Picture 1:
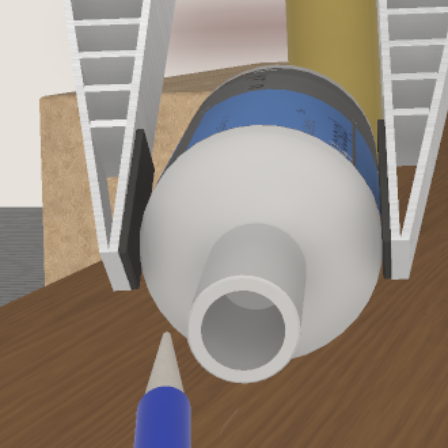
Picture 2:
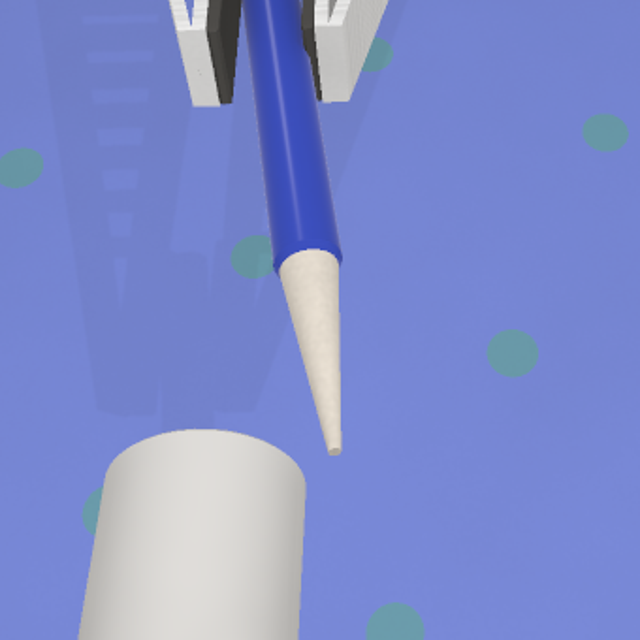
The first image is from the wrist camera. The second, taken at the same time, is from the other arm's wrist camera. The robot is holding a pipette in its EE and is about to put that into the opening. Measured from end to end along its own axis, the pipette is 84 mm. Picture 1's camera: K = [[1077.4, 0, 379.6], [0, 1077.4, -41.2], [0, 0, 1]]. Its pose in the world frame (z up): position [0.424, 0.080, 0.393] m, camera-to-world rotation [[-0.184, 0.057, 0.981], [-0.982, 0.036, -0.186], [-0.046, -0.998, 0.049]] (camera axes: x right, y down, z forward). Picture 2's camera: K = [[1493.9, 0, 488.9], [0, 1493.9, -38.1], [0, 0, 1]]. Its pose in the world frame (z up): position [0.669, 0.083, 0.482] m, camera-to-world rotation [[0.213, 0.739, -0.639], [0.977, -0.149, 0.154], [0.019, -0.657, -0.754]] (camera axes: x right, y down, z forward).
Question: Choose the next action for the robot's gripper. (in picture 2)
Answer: Swing the pipette's back end 9° to the right, pivoting on its tip. Shift the pipette 12.1 mm to the left. Then slide it straight in.

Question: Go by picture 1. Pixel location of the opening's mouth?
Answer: (243, 330)

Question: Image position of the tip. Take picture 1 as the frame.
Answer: (166, 335)

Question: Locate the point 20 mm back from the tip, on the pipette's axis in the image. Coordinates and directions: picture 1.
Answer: (164, 397)

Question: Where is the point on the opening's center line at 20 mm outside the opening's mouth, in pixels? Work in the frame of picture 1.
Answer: (229, 393)

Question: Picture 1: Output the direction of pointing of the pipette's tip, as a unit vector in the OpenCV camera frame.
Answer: [-0.18, -0.11, 0.98]

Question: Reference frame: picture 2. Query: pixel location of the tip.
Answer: (334, 451)

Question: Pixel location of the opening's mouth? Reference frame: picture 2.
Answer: (206, 484)

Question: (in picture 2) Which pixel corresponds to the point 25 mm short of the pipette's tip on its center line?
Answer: (307, 254)

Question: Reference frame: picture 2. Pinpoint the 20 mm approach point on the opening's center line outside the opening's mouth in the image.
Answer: (224, 315)

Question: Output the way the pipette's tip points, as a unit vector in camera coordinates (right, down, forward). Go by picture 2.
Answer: [0.20, 0.62, -0.76]

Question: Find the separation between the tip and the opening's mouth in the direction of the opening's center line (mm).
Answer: 2.4

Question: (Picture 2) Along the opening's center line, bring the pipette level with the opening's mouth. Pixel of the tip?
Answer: (334, 473)

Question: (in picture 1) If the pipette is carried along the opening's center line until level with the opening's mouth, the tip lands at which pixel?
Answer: (169, 329)
